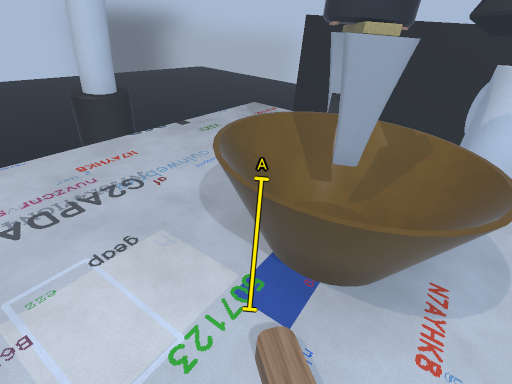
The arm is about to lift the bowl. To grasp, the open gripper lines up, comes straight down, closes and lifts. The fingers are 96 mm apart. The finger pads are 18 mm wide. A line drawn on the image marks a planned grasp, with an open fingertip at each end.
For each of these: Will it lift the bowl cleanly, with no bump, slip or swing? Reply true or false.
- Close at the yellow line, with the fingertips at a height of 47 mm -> false
